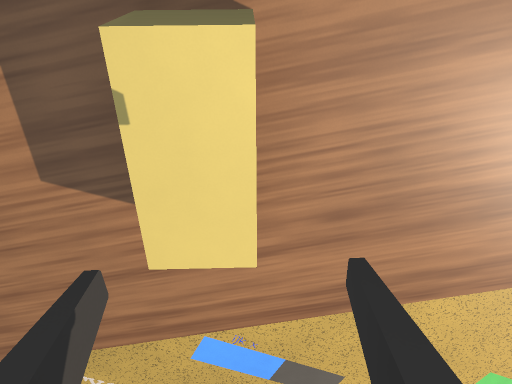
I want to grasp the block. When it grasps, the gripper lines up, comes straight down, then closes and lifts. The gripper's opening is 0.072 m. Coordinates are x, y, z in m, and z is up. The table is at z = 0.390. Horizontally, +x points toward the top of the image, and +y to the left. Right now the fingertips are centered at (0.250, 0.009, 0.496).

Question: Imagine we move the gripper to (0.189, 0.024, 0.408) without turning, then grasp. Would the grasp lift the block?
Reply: No.

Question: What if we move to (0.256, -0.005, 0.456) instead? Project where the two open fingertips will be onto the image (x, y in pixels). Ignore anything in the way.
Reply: (170, 194) and (359, 185)
